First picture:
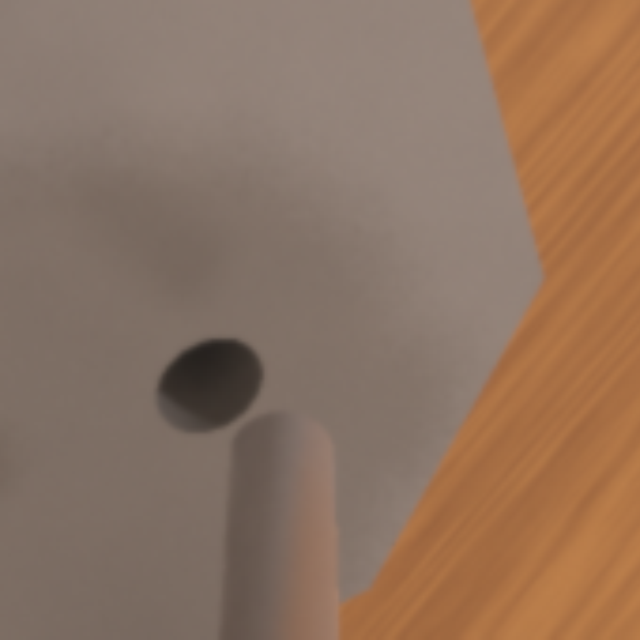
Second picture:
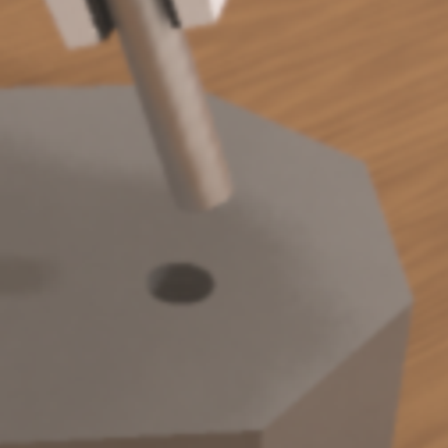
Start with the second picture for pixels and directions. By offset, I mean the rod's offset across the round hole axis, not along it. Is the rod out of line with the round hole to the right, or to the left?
right

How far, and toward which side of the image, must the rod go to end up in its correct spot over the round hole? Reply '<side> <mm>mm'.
left 2.7mm

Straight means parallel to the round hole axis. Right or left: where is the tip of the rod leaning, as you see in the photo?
right

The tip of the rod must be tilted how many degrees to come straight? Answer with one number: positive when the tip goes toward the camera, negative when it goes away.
-4°

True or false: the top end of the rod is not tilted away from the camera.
False

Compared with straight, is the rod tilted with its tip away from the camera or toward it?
It's tilted with its tip toward the camera.

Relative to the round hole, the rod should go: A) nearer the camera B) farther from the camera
A

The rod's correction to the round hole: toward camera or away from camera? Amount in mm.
Toward camera, 2.4 mm.

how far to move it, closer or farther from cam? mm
closer, 2.4 mm
